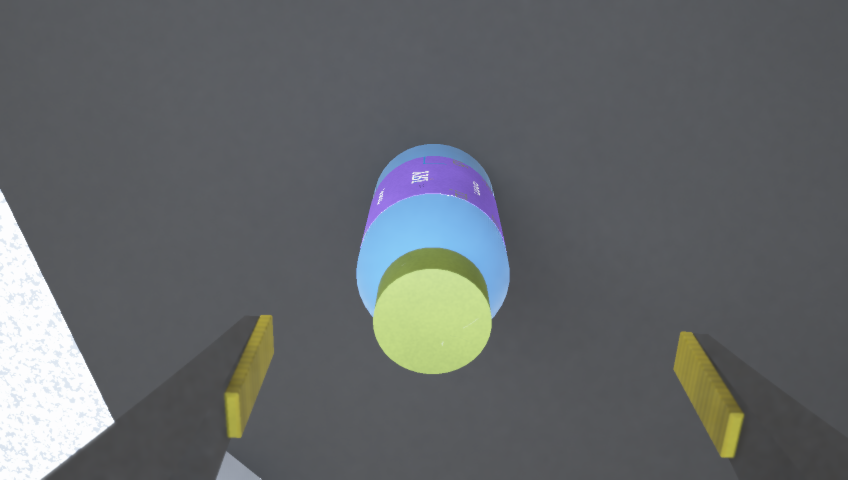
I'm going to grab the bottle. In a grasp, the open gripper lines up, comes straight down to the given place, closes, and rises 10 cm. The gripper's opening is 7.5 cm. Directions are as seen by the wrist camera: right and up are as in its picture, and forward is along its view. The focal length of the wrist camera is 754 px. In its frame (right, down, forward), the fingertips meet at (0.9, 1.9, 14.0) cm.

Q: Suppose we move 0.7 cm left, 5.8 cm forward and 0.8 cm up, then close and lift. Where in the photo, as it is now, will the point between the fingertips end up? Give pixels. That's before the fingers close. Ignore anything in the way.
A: (433, 283)

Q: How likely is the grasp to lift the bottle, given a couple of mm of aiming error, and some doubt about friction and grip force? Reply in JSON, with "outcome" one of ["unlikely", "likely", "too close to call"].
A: {"outcome": "likely"}
